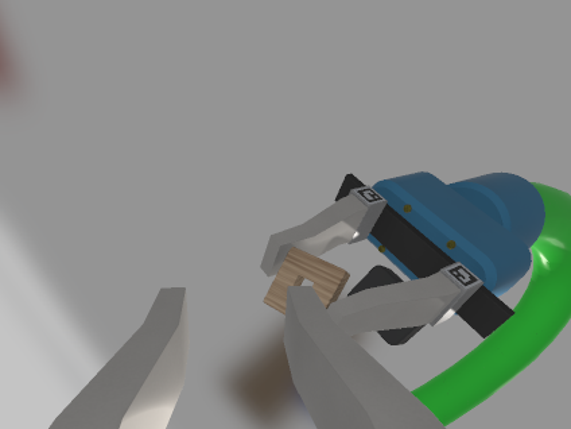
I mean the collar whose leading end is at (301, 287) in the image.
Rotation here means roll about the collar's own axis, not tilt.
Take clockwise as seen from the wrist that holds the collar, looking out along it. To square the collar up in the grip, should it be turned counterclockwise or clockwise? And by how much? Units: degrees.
20 degrees counterclockwise
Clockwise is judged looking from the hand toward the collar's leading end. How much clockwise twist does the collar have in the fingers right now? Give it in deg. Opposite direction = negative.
+20
